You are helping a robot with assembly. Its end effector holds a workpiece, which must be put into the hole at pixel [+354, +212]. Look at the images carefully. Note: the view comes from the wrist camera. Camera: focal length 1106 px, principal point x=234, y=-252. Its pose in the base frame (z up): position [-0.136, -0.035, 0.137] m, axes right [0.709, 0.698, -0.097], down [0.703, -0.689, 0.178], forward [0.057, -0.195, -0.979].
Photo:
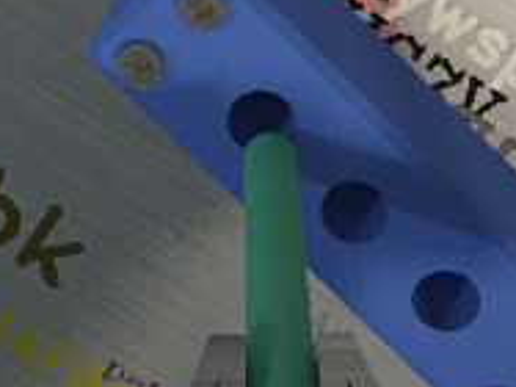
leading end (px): x=269, y=156
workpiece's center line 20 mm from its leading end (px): x=276, y=280
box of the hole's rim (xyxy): [320, 181, 388, 243]
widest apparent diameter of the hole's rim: 69 px
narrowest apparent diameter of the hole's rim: 62 px
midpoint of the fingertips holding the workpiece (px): x=280, y=351
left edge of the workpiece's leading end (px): x=243, y=156
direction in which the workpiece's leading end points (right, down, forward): [0.00, -0.21, 0.98]
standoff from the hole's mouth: 2.9 mm
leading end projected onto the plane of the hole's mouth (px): x=271, y=143
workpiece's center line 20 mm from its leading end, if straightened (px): x=255, y=273
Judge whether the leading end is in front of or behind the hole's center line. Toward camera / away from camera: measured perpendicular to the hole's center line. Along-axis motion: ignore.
in front
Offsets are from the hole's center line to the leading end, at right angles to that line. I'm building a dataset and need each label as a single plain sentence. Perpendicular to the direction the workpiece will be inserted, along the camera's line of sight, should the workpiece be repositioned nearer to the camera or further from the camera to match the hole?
It should be repositioned further from the camera.
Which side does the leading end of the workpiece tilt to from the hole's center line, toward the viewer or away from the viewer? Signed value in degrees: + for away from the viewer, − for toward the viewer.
-1
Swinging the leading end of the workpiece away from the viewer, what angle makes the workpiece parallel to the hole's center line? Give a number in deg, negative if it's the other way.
1
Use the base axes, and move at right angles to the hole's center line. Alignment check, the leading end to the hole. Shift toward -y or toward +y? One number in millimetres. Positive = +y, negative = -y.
0.9
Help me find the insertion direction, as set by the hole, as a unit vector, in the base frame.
[0.00, 0.00, -1.00]
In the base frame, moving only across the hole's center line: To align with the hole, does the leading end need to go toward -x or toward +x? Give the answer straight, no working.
+x
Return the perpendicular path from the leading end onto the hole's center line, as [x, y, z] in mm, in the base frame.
[12.3, 0.9, 0.0]
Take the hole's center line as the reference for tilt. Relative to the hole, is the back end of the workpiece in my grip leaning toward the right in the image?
Yes
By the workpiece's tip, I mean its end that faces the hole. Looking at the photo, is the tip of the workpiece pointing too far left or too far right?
It's pointing too far left.
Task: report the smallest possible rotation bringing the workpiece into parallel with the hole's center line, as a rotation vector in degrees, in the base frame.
[3, -5, 0]
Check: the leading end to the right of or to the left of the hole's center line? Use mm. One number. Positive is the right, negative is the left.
-9.7
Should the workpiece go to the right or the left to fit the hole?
It should go to the right.
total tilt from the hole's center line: 6 degrees
